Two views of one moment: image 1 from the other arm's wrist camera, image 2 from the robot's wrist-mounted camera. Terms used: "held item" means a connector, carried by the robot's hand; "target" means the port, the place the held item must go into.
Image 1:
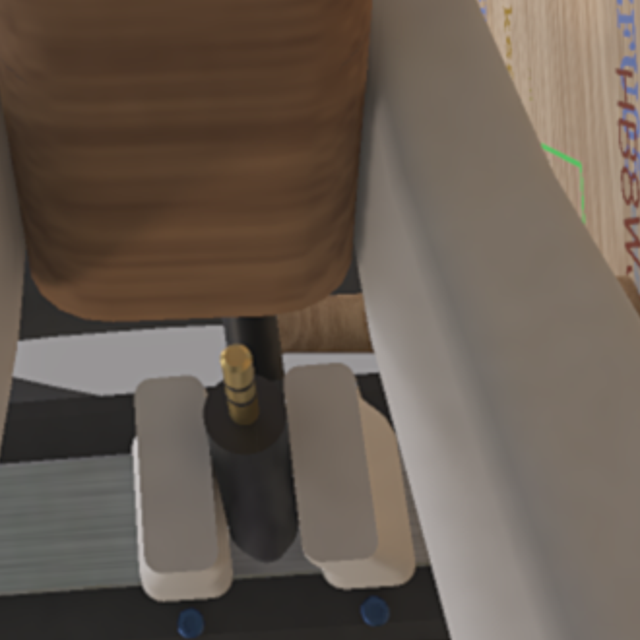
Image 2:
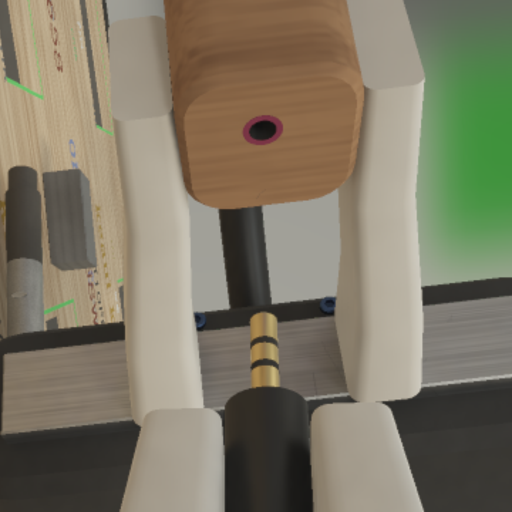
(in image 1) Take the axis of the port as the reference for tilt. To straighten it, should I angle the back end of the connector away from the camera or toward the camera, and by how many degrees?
Toward the camera, 8 degrees
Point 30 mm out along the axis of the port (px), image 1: [203, 361]
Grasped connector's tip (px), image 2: [263, 318]
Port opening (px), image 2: [262, 130]
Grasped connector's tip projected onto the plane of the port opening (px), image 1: [232, 144]
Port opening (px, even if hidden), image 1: [196, 163]
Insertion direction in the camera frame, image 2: [-0.09, -0.93, 0.36]
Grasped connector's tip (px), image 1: [235, 356]
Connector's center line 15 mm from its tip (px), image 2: [266, 416]
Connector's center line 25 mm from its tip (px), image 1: [251, 452]
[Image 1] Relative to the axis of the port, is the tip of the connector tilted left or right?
Left
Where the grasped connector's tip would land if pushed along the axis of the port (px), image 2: [238, 121]
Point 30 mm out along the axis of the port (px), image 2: [287, 307]
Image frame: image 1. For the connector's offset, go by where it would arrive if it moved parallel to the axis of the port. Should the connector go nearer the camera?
Yes
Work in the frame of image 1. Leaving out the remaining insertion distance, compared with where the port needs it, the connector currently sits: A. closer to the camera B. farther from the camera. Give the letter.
B
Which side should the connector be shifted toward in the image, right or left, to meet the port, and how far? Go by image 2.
Right, 3 mm
